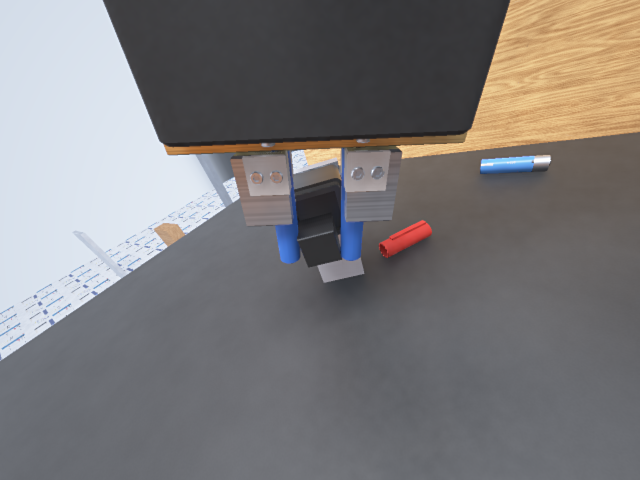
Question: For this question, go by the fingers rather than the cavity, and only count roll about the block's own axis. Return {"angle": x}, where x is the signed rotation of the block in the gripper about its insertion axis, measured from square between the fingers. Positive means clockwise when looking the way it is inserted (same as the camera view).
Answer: {"angle": -14}
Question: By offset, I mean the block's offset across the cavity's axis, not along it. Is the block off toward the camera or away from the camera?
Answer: away from the camera
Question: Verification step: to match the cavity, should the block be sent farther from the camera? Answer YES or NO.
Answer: NO
